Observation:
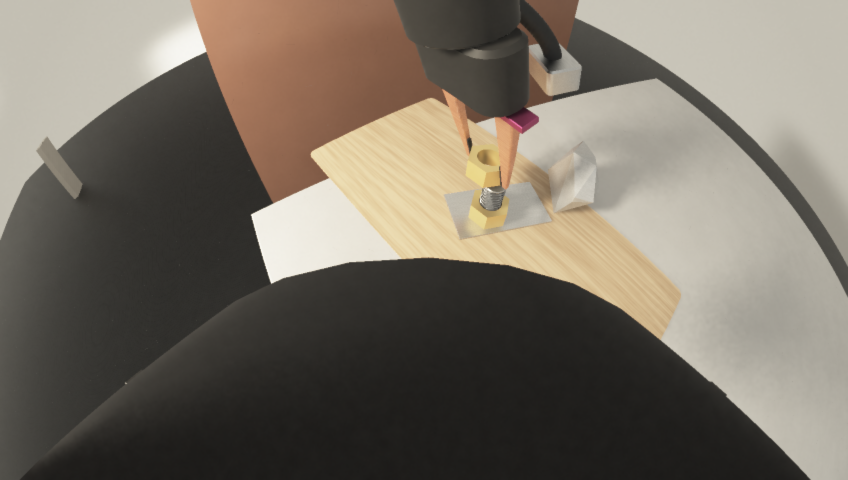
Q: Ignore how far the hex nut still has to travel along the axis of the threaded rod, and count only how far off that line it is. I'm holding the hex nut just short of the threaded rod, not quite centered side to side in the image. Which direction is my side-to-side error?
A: Leftward.
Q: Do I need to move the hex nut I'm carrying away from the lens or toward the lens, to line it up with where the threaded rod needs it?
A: I need to move it toward the lens.
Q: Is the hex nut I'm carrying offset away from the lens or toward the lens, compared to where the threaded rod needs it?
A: It's offset away from the lens.
